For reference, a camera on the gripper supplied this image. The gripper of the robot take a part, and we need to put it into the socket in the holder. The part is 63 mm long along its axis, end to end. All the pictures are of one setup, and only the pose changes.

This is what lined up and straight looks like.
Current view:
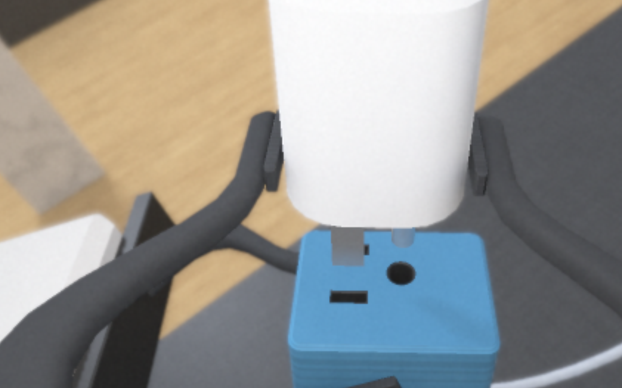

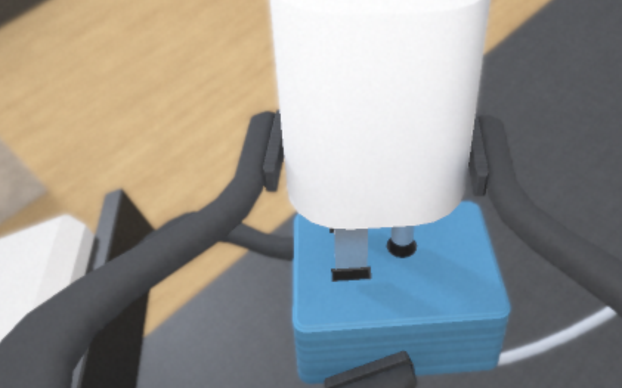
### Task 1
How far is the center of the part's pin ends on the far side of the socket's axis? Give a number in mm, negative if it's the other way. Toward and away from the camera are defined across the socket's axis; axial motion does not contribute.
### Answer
0
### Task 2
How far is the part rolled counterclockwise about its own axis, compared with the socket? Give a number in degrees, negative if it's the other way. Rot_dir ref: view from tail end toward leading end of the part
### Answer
0
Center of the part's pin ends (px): [374, 240]
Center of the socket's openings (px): [373, 247]

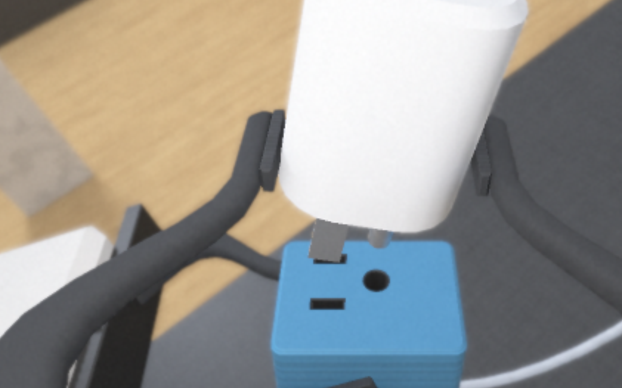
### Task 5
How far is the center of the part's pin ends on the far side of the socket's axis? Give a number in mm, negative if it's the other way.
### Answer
-5
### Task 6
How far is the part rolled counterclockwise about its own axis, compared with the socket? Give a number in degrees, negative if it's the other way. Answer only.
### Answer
-1
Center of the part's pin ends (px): [350, 237]
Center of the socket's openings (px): [350, 280]

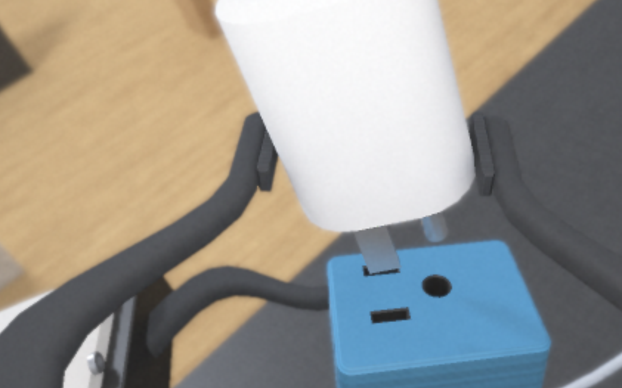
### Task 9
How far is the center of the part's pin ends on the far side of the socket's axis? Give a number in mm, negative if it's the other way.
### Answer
2
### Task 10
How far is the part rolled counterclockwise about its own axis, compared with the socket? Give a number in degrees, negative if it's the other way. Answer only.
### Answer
-8
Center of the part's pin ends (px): [409, 240]
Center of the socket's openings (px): [409, 288]

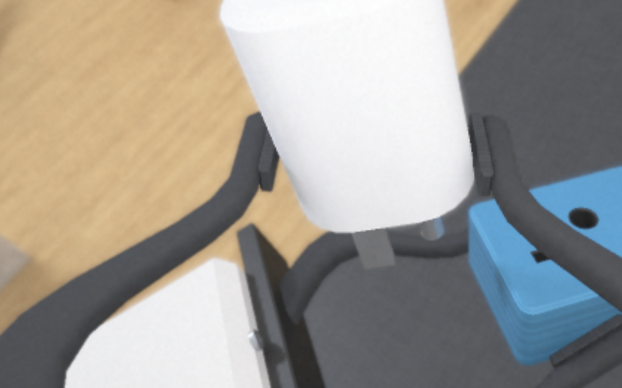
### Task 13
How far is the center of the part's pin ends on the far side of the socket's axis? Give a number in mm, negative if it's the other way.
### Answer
-11
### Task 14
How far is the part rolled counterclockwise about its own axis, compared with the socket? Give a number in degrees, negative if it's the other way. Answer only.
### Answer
-15
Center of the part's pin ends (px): [404, 236]
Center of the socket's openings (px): [558, 224]

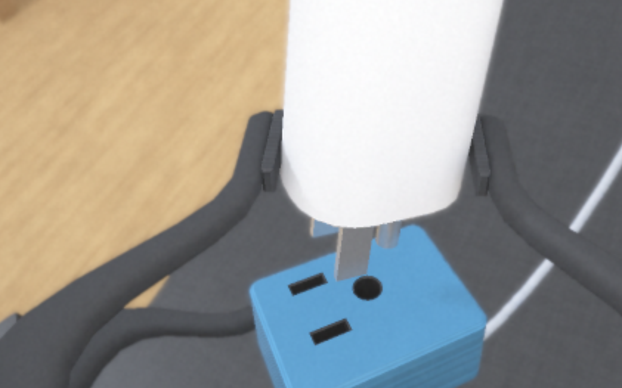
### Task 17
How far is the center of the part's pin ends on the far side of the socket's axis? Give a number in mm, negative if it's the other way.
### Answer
3
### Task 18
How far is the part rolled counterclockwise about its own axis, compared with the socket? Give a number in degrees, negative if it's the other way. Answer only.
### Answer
-1
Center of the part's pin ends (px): [360, 248]
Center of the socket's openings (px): [341, 297]

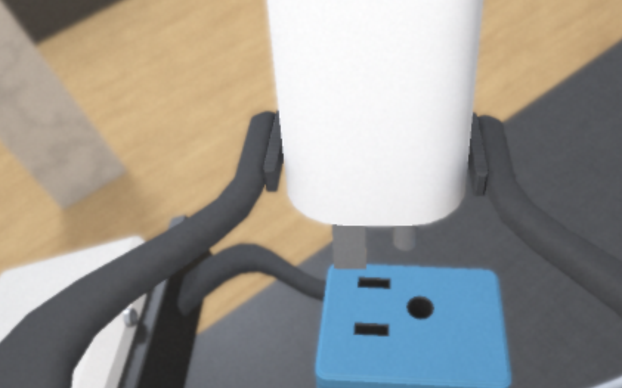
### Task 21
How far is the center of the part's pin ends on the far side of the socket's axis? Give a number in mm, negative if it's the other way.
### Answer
-3
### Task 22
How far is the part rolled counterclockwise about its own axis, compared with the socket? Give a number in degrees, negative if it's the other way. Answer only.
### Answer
2
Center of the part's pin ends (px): [376, 243]
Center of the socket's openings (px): [395, 306]

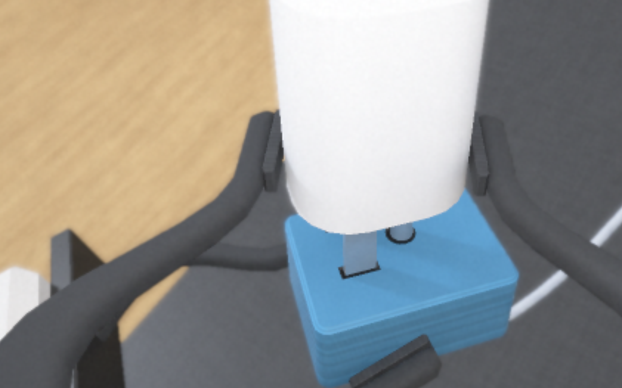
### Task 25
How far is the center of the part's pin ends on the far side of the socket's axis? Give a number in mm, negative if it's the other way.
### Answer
0
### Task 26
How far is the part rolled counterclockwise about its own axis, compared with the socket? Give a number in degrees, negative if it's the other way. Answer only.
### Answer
0
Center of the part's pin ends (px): [374, 240]
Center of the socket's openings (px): [373, 239]
